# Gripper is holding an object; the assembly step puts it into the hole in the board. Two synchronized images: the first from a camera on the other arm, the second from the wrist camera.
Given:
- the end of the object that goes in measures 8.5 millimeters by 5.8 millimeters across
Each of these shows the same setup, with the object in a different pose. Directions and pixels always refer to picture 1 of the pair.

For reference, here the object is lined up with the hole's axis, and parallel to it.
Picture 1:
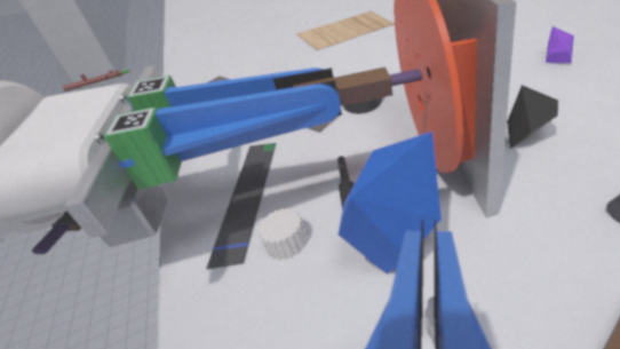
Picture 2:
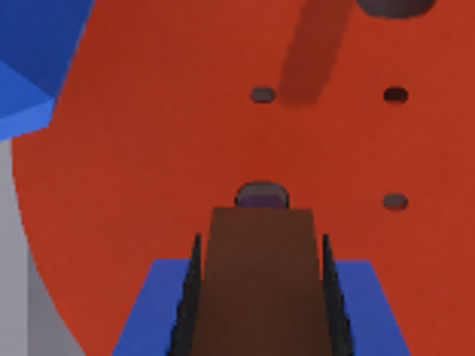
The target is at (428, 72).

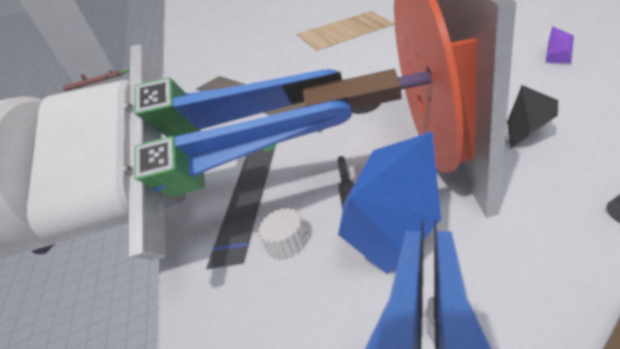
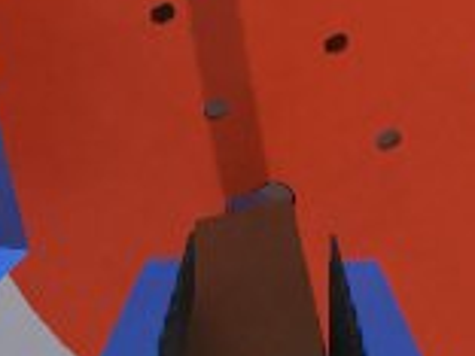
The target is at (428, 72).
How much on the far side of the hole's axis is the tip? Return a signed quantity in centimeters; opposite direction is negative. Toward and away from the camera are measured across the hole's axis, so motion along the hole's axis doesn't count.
-0.2

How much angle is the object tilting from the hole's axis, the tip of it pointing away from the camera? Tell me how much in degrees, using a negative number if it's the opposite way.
-2

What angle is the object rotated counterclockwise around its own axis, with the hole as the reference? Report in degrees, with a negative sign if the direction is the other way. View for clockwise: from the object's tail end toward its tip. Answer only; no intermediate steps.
-15

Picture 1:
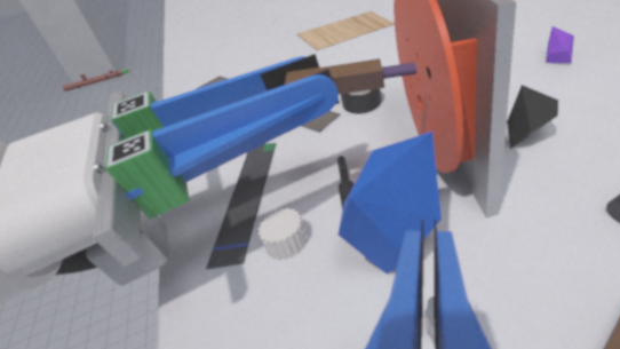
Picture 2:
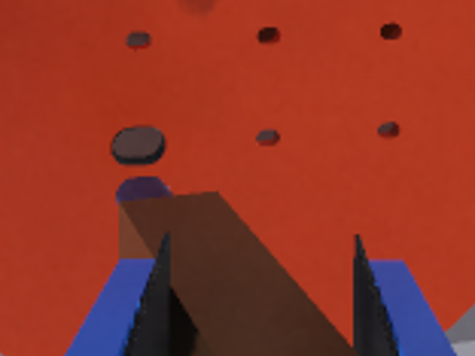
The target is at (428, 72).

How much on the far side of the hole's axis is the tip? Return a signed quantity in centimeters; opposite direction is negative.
-0.3

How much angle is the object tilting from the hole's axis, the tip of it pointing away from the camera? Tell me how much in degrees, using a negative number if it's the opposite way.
-6

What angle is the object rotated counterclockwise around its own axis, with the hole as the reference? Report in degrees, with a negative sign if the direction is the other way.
0

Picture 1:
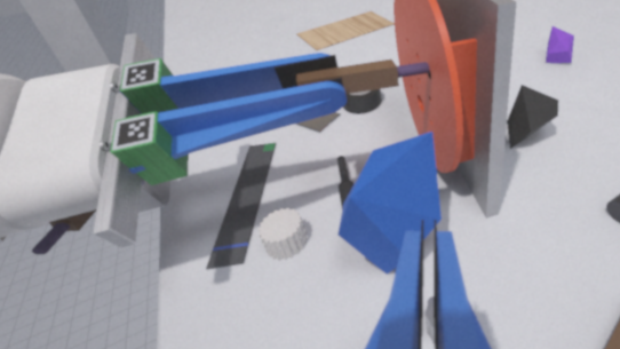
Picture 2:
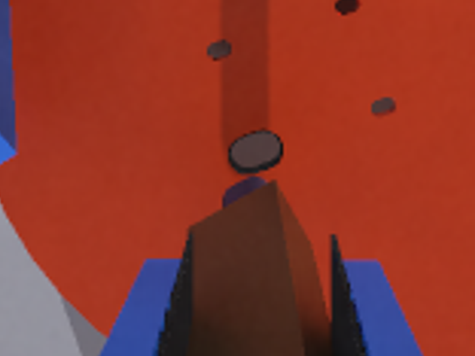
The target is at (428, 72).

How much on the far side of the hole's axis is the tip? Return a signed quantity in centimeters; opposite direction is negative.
-0.6

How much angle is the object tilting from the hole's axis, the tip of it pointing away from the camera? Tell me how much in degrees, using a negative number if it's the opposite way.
0

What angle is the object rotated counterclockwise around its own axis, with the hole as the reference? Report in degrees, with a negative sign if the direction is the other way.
10

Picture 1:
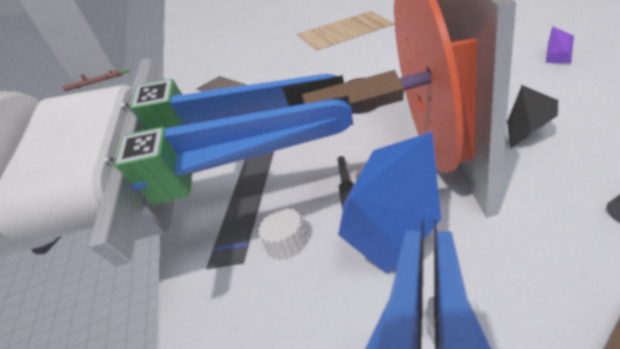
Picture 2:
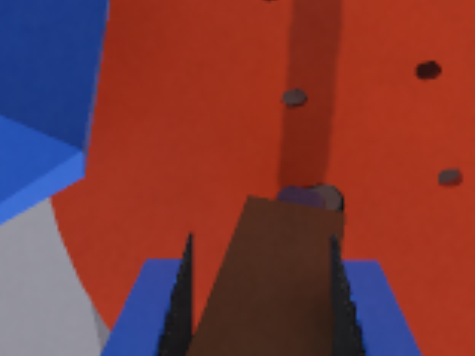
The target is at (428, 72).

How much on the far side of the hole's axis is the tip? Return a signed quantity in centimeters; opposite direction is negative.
-0.2

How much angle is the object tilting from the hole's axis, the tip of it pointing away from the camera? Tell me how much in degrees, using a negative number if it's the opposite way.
6

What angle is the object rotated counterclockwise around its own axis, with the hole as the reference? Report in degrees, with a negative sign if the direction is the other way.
-20

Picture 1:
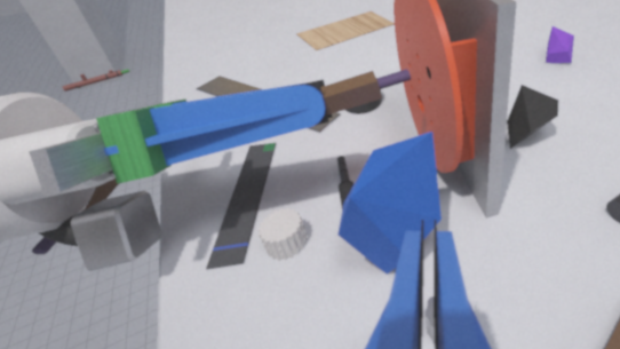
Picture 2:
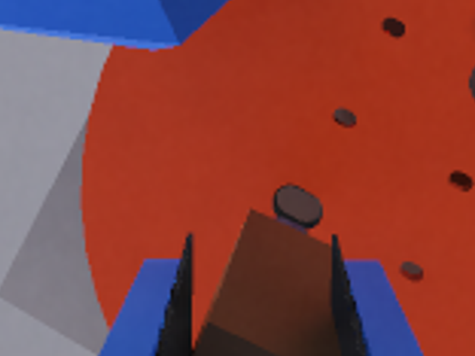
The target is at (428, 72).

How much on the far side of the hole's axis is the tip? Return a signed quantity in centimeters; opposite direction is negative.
-0.1

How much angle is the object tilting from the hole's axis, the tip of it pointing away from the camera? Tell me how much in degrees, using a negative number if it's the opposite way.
-4

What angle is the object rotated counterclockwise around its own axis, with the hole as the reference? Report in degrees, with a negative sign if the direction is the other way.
4
